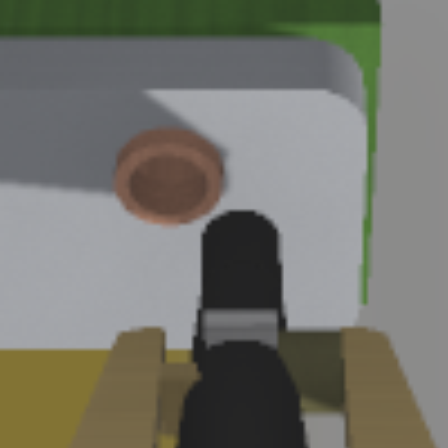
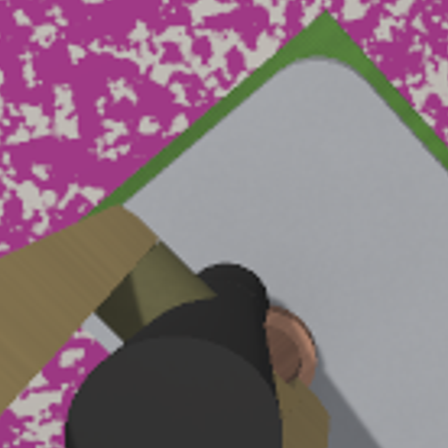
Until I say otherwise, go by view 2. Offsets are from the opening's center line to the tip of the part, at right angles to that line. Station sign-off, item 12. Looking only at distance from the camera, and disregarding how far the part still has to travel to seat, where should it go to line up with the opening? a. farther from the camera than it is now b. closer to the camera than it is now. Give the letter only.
a
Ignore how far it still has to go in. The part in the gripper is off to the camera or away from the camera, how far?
To the camera, 7 mm.
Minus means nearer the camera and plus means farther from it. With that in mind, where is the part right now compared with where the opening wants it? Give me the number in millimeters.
-7 mm
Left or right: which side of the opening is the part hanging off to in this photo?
left
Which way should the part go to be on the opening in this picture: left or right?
right
